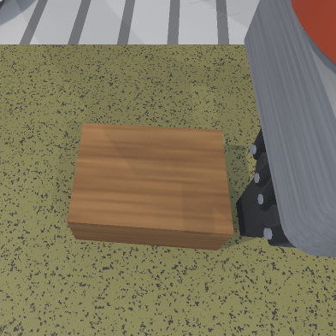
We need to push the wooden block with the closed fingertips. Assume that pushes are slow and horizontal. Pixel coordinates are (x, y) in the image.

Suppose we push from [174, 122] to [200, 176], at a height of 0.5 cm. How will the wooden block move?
It slides, and turns clockwise by about 30° (seen from above).
